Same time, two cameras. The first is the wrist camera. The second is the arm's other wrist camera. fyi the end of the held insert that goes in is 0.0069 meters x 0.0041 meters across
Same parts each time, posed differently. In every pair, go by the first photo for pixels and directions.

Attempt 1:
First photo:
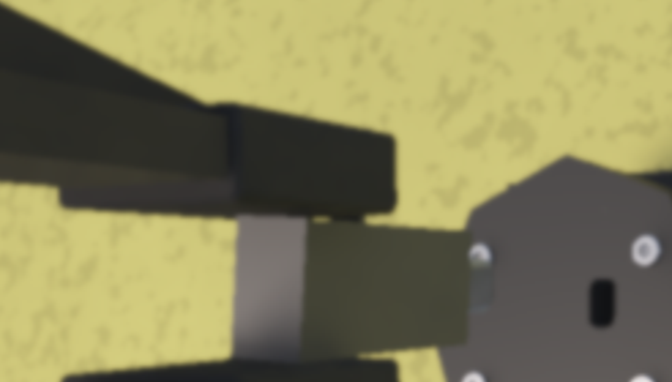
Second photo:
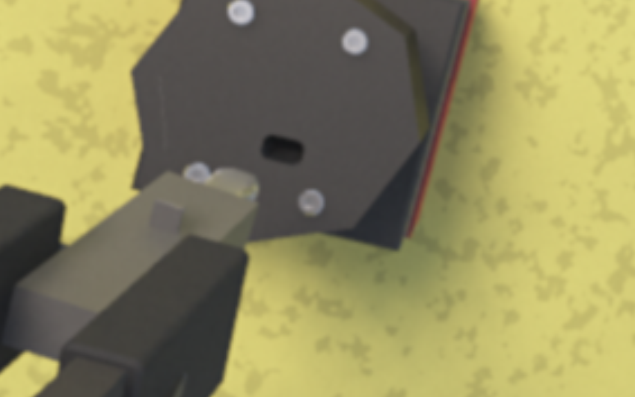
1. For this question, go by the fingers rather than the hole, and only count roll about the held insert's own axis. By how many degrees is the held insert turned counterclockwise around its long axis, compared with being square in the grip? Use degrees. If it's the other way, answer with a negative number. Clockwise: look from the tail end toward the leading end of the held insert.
-4

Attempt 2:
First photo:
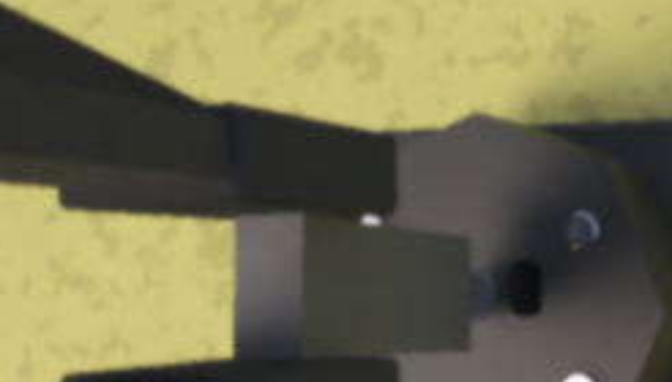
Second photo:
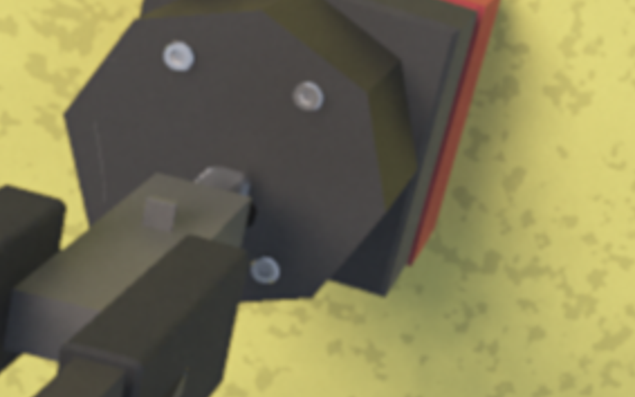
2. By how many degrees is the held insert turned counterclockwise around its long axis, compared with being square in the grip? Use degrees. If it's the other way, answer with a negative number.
0
